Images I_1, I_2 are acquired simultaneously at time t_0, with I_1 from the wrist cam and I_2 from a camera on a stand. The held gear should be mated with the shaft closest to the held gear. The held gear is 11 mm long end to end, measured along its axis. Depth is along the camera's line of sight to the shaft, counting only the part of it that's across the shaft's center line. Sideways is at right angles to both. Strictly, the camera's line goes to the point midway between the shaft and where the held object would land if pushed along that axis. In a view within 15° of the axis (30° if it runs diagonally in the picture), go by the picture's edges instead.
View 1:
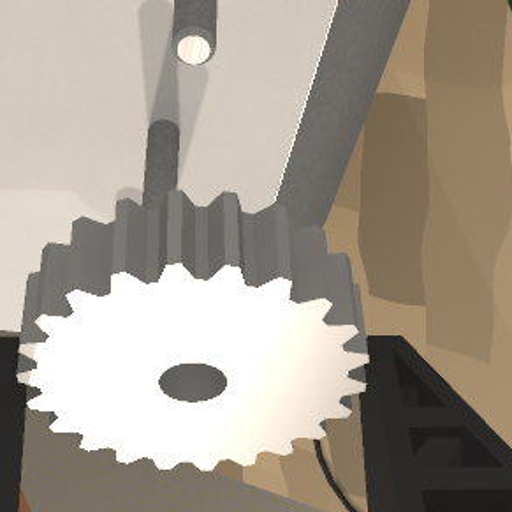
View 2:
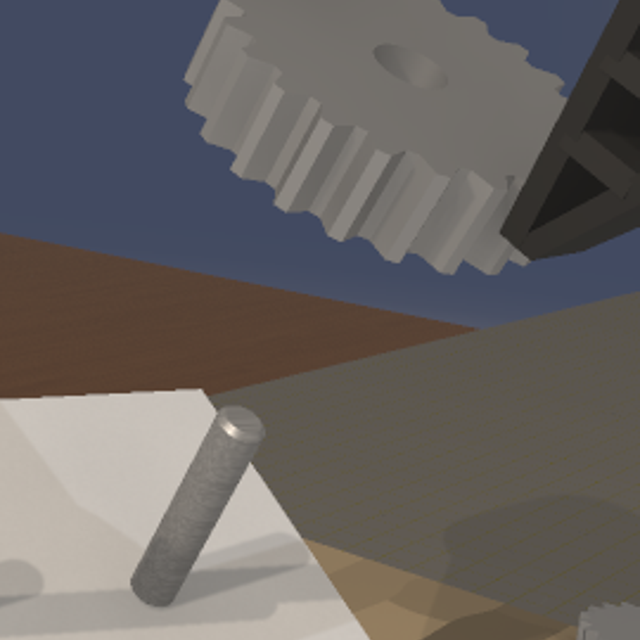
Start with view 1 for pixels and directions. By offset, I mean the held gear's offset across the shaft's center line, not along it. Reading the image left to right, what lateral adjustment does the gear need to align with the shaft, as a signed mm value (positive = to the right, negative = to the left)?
-1 mm
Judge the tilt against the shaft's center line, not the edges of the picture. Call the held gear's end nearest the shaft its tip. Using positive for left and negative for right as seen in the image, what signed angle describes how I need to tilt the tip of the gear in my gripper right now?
-2°
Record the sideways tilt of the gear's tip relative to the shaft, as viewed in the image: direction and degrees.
Left, 2°
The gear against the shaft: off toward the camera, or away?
away
